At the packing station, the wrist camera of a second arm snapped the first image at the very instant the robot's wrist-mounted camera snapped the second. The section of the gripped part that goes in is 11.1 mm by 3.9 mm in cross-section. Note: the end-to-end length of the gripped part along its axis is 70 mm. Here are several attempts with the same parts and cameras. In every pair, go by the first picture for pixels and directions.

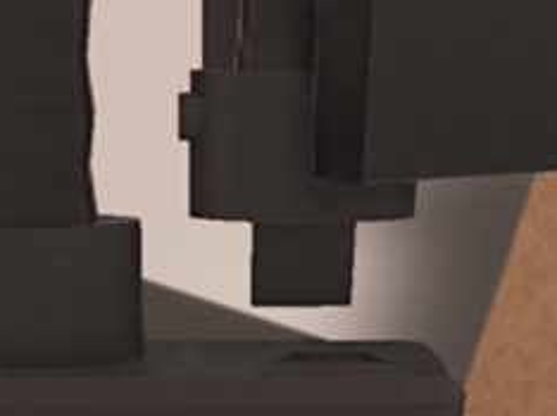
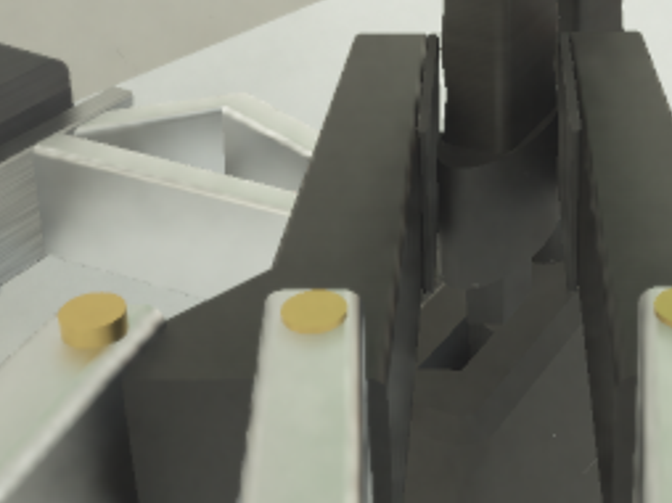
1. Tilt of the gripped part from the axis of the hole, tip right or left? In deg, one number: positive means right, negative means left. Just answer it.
0

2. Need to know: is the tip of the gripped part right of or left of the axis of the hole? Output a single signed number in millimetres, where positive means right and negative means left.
-3.7

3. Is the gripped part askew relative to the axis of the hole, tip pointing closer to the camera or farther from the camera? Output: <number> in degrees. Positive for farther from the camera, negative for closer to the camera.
0
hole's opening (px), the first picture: [329, 356]
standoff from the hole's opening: 4.9 mm

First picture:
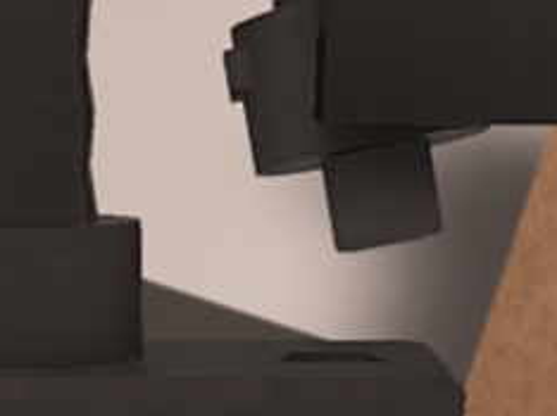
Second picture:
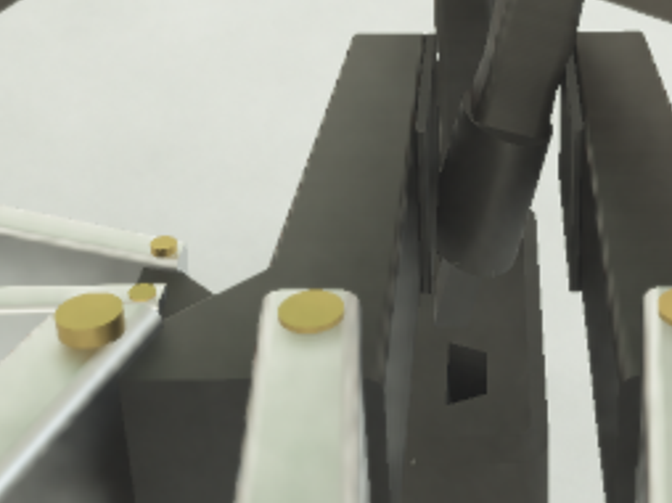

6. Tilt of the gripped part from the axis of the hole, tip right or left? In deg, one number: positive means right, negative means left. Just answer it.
13

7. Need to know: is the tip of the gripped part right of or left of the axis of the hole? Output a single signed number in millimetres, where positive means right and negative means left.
5.2

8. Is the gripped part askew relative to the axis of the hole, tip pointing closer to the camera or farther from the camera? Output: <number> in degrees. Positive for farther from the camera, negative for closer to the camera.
-15
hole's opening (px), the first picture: [329, 356]
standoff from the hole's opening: 12.1 mm
